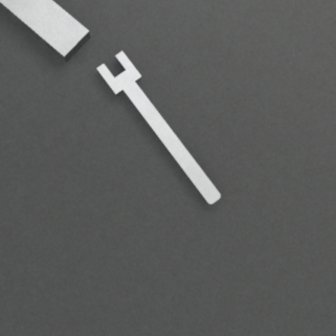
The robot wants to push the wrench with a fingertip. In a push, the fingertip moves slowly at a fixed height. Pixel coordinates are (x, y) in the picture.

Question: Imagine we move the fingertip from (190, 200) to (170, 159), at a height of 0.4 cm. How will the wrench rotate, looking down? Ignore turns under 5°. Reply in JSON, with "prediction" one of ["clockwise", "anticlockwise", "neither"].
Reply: {"prediction": "neither"}
